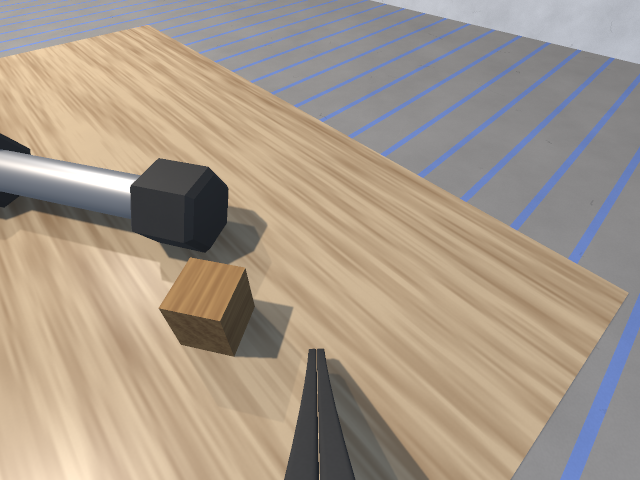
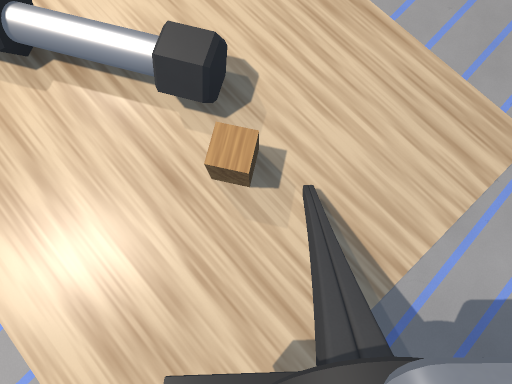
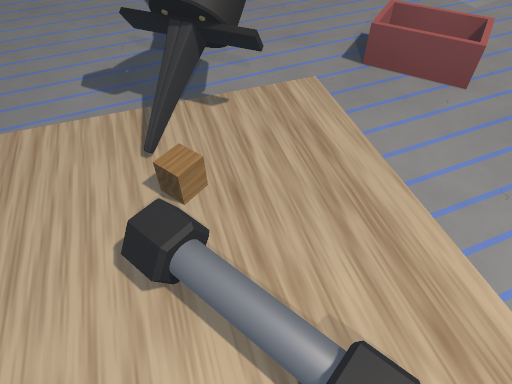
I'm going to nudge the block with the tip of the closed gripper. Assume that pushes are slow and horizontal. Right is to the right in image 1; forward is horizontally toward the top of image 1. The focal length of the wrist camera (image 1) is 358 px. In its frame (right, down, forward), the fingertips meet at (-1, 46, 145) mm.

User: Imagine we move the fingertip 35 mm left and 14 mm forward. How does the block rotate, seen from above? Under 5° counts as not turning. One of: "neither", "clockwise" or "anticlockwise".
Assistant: neither

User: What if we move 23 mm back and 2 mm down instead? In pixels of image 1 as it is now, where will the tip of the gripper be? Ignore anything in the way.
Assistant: (316, 418)

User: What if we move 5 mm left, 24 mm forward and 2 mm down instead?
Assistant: (306, 306)

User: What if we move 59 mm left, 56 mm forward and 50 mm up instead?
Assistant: (172, 169)
